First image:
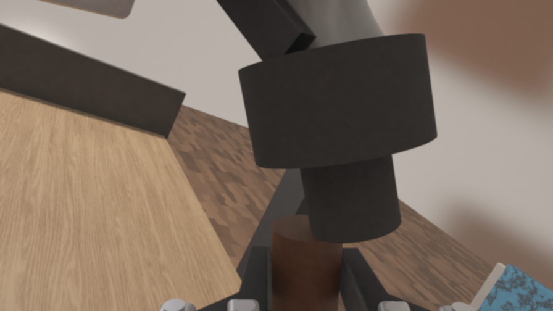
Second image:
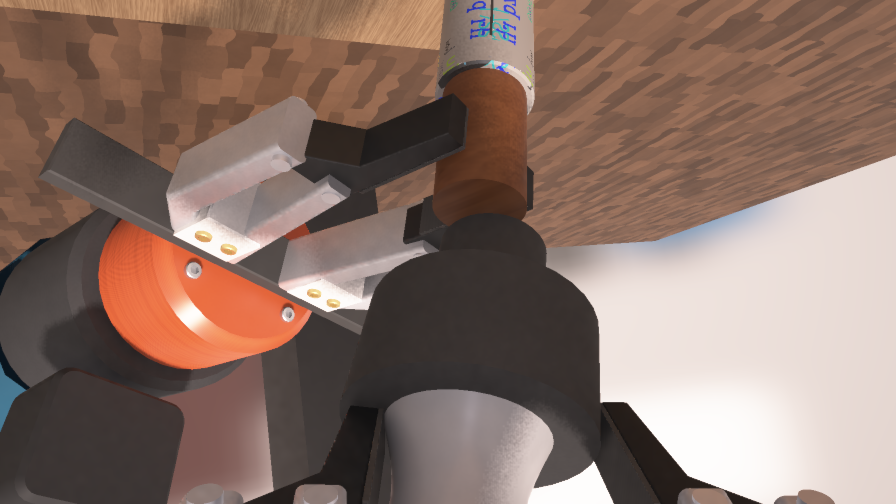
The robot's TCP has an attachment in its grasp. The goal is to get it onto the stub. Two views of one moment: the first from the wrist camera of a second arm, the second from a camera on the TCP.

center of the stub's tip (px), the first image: [307, 227]
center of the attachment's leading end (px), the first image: [355, 225]
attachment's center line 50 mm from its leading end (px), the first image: [326, 47]
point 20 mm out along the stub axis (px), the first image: [311, 161]
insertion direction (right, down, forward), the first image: [-0.04, 0.98, 0.18]
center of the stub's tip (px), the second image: [479, 208]
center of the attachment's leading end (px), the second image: [493, 251]
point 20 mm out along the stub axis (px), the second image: [476, 287]
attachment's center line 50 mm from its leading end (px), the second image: [465, 446]
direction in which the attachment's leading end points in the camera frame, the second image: [0.14, -0.72, 0.68]
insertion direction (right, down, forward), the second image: [0.05, -0.85, 0.52]
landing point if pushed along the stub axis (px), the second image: [493, 240]
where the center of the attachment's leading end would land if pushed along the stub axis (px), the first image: [354, 234]
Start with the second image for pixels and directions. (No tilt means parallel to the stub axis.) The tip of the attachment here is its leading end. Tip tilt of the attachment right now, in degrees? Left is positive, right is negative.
-4.8°
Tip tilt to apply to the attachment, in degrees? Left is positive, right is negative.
+4.8°
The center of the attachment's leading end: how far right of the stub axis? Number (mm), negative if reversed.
+4
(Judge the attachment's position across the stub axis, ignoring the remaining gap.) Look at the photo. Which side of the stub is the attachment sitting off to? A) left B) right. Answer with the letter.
B
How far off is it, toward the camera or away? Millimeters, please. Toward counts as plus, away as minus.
-14 mm
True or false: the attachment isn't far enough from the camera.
False
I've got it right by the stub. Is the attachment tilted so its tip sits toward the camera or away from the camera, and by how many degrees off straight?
Tip away from the camera, 11.7°
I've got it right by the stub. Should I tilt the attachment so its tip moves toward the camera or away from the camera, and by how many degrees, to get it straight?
Tip toward the camera, 11.7°
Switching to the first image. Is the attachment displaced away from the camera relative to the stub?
No
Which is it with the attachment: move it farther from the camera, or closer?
Move it farther from the camera, 3 mm.
